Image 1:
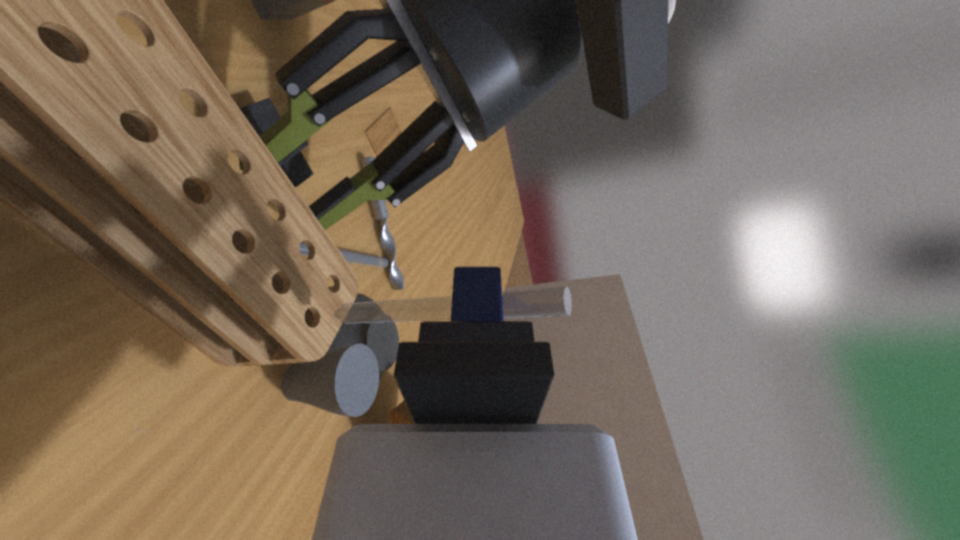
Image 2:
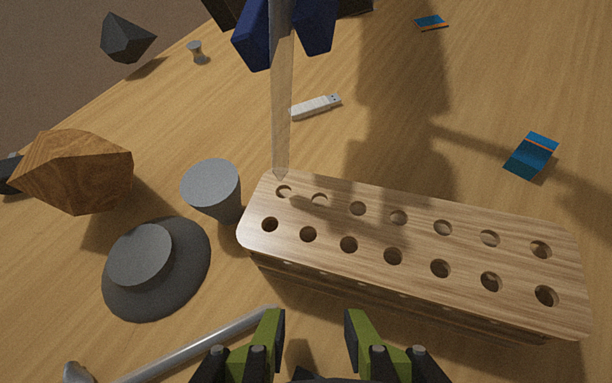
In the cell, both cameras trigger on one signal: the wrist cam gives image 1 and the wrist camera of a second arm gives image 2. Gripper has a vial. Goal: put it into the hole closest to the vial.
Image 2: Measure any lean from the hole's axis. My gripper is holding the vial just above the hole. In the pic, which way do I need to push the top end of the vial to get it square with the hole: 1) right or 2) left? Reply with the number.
2
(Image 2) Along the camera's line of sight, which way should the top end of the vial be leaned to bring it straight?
Toward the camera
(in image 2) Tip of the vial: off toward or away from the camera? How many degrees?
Toward, 5°
